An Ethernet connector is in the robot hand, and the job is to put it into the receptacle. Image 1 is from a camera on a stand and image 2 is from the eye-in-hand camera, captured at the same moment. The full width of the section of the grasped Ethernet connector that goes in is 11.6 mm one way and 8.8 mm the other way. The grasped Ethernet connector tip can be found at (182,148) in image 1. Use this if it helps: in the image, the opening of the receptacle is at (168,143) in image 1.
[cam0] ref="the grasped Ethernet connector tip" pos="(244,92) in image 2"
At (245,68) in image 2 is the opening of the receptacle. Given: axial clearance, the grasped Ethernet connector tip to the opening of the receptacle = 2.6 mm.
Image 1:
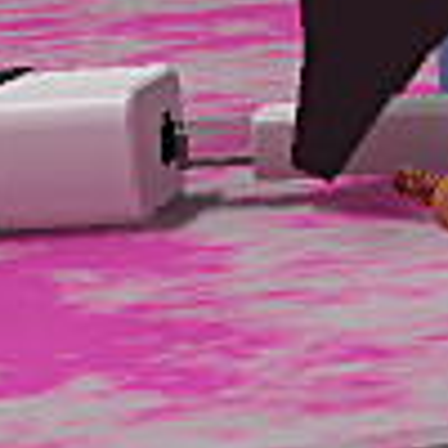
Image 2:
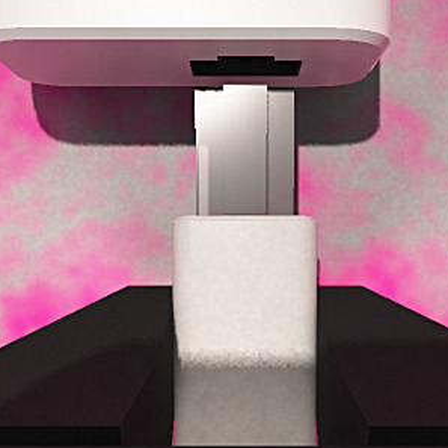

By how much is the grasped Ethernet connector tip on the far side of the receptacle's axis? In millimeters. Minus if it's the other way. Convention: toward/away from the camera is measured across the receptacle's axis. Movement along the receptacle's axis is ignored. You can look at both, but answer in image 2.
+1
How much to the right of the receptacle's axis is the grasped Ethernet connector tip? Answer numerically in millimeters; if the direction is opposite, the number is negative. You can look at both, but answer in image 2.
0
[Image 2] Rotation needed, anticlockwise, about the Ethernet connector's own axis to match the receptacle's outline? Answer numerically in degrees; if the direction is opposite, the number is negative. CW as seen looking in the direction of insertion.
-0.3
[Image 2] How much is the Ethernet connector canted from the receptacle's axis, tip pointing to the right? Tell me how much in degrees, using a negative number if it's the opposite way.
0.0
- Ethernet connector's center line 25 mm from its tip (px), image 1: (311,140)
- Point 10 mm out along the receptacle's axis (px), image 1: (219,140)
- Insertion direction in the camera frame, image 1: [-1.00, 0.07, 0.07]
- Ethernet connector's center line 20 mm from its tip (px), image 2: (244,259)
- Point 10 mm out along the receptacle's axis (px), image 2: (245,154)
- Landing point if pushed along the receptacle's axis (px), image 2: (244,70)
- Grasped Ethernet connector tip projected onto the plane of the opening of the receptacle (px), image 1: (168,148)
